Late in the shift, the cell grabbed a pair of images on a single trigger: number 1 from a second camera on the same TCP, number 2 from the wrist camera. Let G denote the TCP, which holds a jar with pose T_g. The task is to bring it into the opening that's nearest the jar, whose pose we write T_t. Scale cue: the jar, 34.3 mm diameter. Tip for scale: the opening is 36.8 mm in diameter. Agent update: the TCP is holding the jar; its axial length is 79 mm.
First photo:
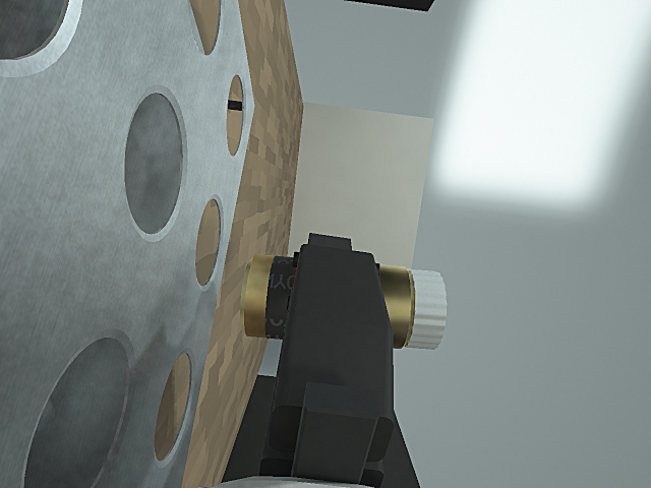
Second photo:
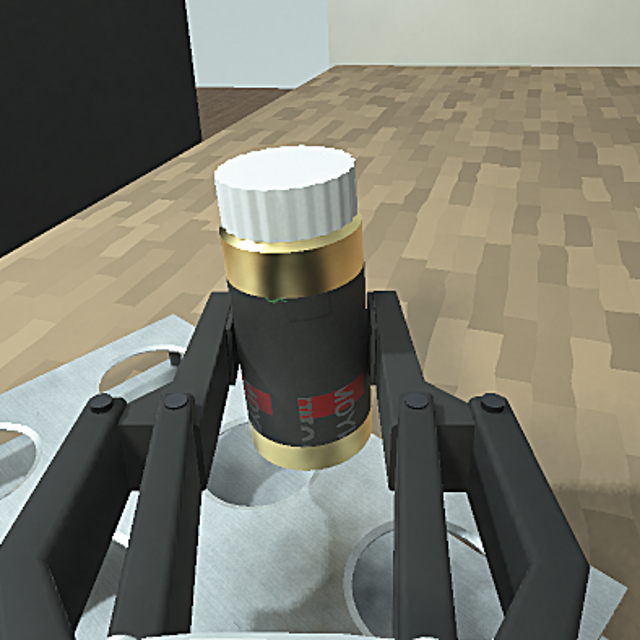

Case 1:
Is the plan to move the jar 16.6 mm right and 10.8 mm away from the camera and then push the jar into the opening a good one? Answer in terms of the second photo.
No. That move goes the wrong way. Tilt the jar's rear end 2° right, pivoting on its leading end. Shift the jar 16.6 mm left and 10.8 mm away from the camera. Then push it straight in.
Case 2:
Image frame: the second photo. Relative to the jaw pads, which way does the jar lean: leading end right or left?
right
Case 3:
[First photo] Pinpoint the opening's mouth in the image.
[211, 242]
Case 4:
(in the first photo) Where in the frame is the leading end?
[248, 294]
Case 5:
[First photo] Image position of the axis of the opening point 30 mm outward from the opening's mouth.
[282, 251]
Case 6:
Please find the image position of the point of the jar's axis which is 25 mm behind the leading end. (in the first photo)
[307, 299]
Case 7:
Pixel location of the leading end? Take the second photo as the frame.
[312, 430]
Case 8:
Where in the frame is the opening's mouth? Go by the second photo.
[258, 457]
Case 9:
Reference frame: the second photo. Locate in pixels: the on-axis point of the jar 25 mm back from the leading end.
[304, 358]
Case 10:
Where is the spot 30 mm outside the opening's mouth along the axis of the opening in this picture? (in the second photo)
[249, 378]
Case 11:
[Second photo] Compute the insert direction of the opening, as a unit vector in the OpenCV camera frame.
[0.05, 0.90, 0.42]
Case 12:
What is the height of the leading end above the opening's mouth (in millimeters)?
17.9
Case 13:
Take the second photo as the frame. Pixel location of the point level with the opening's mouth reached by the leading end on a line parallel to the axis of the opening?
[314, 478]
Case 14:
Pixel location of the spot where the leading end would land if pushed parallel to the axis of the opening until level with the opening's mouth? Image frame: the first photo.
[205, 289]
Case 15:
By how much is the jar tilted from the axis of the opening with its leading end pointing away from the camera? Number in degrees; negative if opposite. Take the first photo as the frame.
+1
